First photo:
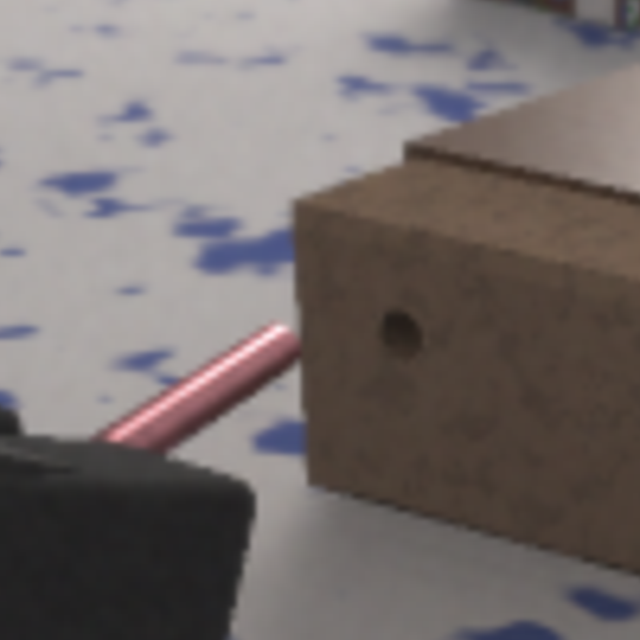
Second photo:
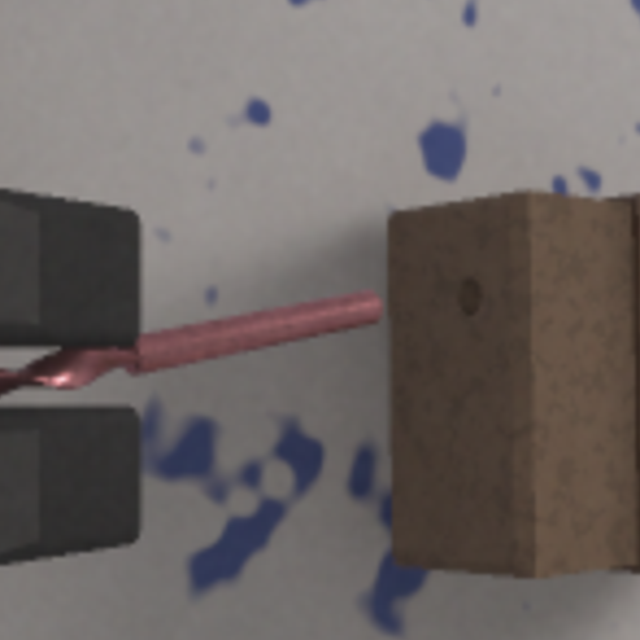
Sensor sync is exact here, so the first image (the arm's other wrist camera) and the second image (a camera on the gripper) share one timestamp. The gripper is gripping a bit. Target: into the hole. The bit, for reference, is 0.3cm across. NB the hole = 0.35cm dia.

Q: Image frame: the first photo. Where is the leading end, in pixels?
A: (280, 346)
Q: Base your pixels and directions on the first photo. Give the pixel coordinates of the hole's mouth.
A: (400, 336)
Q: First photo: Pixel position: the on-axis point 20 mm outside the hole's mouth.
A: (191, 432)
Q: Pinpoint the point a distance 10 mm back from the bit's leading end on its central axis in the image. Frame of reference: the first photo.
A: (193, 403)
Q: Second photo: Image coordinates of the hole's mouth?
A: (469, 297)
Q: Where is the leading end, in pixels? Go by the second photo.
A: (373, 306)
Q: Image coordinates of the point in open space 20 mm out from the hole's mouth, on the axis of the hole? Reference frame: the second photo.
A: (284, 286)
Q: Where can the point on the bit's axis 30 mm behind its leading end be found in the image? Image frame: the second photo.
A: (26, 377)
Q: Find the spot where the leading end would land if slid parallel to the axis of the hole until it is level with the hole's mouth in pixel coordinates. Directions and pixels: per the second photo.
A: (496, 312)
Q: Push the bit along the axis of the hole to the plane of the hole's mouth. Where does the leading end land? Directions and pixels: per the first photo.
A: (419, 285)
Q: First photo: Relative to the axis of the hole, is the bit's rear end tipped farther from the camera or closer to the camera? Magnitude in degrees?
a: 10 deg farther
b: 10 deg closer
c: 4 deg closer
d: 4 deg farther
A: b
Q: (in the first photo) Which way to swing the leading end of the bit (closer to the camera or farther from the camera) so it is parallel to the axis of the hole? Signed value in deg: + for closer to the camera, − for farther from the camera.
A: 10
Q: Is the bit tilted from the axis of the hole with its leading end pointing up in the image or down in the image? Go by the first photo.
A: up
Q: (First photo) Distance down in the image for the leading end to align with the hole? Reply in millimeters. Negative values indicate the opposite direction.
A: 2.5
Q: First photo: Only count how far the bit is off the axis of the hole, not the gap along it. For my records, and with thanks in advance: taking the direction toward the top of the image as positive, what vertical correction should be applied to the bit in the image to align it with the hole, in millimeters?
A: -2.5 mm
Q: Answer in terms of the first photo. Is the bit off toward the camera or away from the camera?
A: toward the camera
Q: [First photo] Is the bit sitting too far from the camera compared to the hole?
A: No
